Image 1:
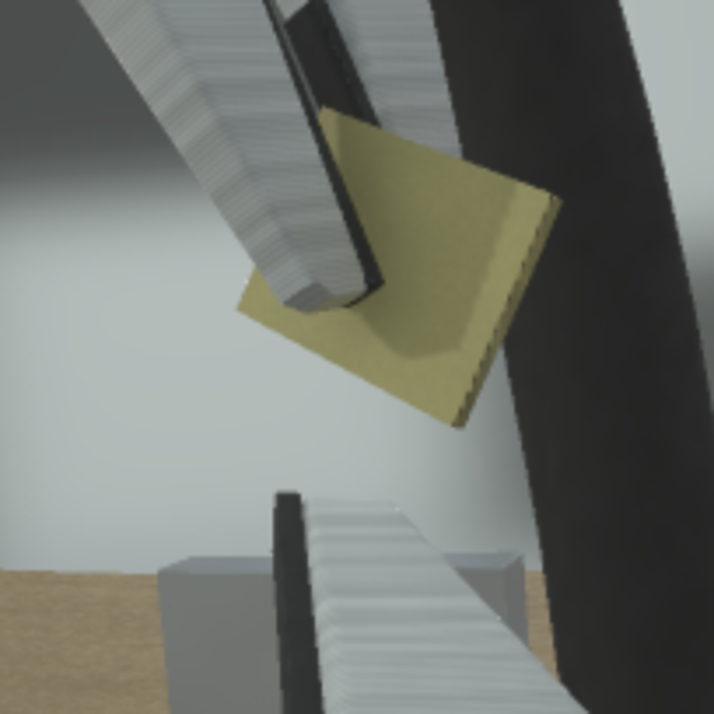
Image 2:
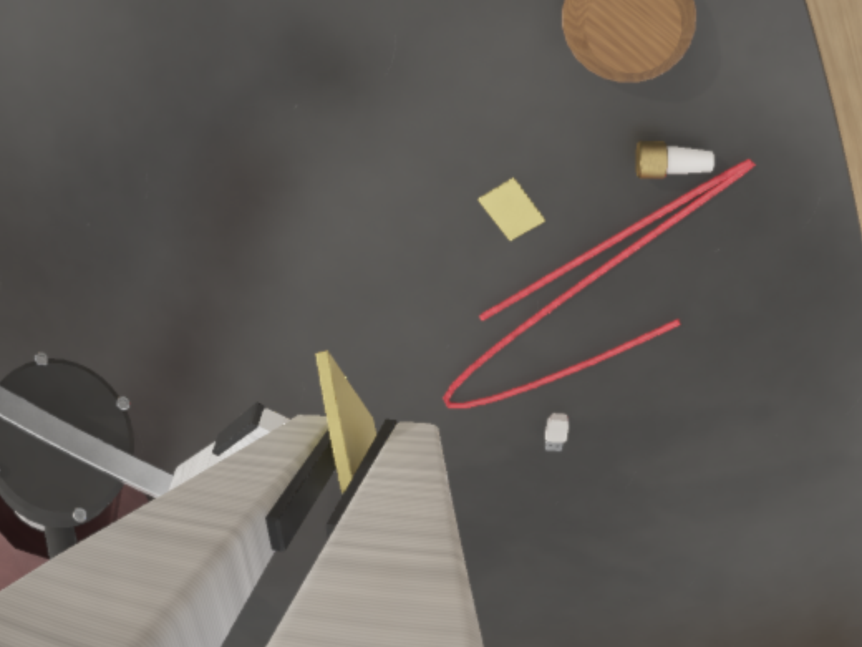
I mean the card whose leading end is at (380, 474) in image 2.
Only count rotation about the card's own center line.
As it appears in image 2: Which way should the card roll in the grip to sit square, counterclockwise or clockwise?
Clockwise
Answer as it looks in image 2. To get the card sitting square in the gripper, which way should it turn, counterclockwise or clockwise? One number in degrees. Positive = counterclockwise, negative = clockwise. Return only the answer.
-20
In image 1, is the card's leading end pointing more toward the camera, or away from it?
Toward
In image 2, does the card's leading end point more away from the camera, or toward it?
Away
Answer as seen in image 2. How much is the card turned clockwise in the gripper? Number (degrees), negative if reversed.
-20
